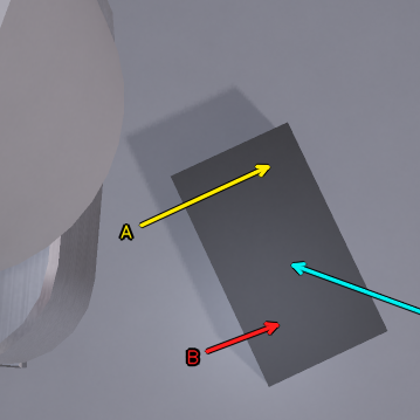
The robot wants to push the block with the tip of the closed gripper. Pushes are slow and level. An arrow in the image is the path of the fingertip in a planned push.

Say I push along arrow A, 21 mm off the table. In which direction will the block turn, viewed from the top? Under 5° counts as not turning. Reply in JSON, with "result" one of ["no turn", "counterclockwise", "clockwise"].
{"result": "clockwise"}
